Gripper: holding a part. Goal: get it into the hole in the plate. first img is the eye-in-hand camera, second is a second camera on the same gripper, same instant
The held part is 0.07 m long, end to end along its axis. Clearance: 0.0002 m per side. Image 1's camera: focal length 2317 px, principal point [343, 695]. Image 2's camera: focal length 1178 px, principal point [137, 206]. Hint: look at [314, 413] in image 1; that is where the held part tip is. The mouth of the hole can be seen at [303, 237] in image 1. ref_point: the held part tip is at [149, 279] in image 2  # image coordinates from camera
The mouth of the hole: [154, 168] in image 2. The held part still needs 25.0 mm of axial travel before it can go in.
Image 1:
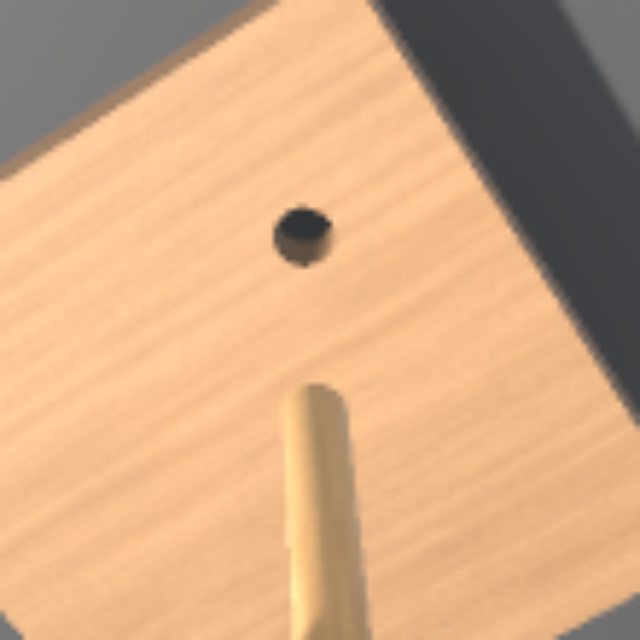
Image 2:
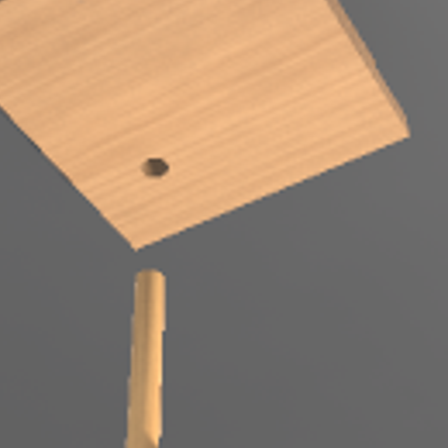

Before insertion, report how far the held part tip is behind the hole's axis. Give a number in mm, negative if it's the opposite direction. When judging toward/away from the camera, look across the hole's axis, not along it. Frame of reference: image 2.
-2.2
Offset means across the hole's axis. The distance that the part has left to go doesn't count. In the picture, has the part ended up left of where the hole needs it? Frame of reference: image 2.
Yes
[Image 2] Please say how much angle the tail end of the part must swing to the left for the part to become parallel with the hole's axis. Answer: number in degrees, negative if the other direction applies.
-2.3
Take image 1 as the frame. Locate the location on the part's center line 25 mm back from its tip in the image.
[331, 614]
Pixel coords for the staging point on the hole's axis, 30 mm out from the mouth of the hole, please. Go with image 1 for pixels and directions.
[299, 416]
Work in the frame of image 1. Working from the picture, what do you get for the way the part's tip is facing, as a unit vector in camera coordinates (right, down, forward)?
[-0.05, -0.54, 0.84]
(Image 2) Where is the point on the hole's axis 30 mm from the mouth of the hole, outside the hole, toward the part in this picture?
[156, 315]
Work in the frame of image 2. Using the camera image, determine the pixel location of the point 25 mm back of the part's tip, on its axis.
[143, 426]
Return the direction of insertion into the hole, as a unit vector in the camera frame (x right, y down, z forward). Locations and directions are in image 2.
[0.00, -0.72, 0.69]
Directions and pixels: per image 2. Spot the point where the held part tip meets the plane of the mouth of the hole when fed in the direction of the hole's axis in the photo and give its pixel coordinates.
[148, 158]
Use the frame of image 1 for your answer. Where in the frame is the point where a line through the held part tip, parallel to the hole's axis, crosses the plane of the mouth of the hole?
[316, 264]
